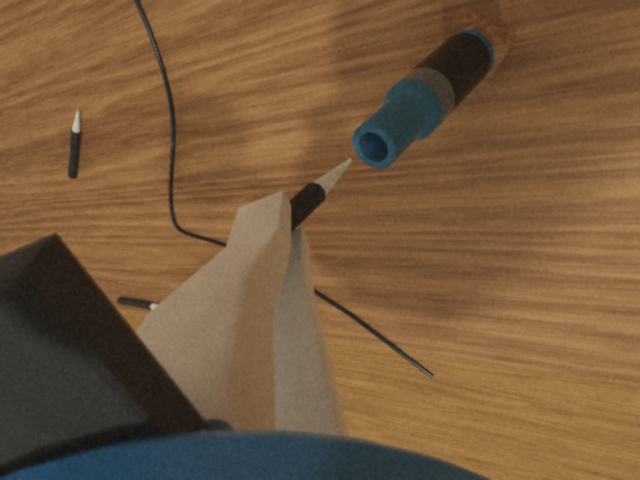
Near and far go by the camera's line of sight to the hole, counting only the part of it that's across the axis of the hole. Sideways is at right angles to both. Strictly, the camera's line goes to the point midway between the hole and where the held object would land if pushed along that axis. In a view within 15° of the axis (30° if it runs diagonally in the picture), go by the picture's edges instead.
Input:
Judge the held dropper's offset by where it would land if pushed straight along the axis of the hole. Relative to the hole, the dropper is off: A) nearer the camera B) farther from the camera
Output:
B
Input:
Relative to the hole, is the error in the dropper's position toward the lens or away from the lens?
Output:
Away from the lens
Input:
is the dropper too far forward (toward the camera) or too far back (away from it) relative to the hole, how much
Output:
too far back, 4.2 mm
